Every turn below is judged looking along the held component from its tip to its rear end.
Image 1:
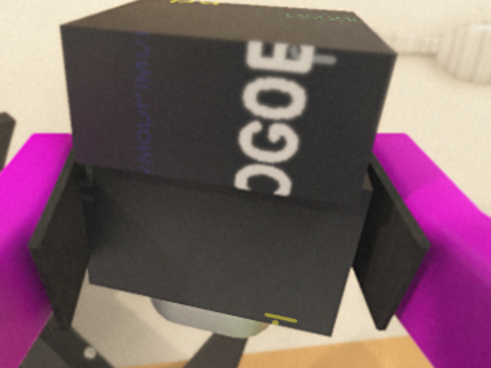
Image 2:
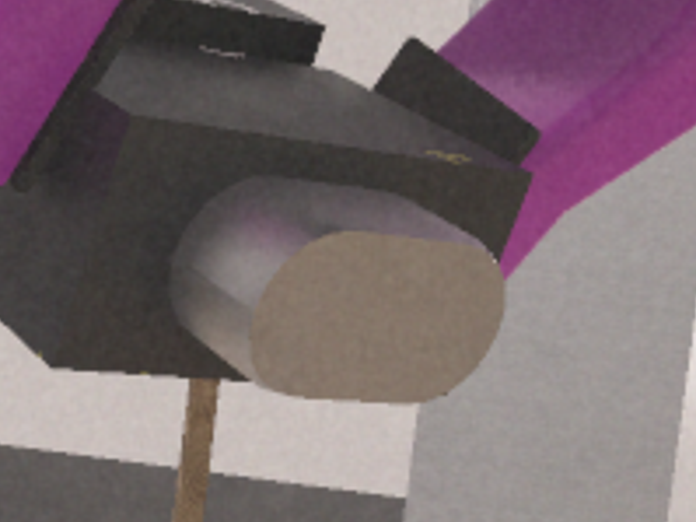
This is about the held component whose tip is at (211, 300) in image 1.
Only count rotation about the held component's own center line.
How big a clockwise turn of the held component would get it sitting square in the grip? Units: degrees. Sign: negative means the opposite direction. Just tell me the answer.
13
